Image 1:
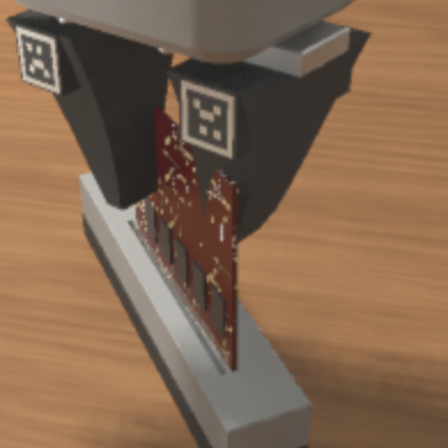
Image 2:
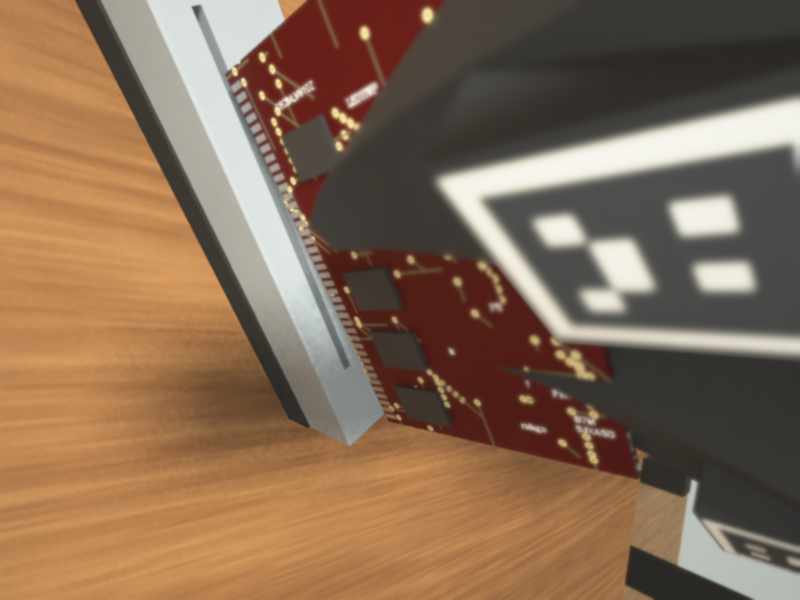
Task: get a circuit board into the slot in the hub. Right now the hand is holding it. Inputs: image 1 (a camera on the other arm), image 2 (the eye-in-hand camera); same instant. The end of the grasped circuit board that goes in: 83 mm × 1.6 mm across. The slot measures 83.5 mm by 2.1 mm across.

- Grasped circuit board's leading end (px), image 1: [181, 295]
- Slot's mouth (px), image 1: [172, 289]
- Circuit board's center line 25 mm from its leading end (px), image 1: [178, 228]
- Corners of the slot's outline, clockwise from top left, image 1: [128, 223], [133, 221], [225, 370], [218, 372]
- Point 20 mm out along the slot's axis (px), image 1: [171, 243]
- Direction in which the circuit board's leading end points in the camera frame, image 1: [0.08, 0.81, 0.58]
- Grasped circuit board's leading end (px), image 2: [319, 268]
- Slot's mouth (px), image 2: [284, 216]
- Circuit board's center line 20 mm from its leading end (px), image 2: [378, 259]
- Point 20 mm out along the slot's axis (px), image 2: [340, 214]
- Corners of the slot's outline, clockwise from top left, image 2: [194, 15], [204, 13], [348, 360], [342, 365]
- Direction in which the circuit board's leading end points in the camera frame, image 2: [-0.68, 0.02, 0.73]
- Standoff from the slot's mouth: 8 mm
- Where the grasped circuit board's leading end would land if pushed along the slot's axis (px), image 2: [299, 266]
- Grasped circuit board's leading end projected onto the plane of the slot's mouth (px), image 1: [181, 312]

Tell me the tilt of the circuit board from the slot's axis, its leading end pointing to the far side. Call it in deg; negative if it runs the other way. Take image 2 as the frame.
2

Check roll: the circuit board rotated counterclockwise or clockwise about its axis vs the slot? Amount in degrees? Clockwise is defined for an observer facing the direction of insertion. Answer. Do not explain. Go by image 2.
1 deg clockwise

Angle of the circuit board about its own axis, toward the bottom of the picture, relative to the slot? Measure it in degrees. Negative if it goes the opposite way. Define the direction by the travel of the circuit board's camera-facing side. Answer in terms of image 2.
-1

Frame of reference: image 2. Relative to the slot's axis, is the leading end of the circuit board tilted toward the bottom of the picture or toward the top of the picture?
Down

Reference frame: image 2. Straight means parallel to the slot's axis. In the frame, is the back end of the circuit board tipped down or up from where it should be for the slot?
up

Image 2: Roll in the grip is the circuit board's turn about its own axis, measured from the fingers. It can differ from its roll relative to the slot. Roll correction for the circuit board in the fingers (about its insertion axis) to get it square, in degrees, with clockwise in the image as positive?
-28°

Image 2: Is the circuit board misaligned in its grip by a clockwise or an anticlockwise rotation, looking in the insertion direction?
Clockwise

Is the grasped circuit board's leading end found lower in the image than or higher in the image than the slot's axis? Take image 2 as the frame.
Lower

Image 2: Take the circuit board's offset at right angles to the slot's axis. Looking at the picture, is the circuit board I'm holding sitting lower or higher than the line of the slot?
lower

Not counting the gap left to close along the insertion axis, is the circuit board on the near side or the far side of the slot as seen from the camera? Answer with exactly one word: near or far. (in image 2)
far

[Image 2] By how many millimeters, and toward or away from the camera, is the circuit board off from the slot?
4 mm away from the camera.

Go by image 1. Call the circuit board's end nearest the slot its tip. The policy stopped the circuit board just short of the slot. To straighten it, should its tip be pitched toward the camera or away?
Its tip should be pitched away from the camera.

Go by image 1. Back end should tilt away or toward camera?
toward

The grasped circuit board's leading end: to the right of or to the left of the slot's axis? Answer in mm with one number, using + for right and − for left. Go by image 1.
3
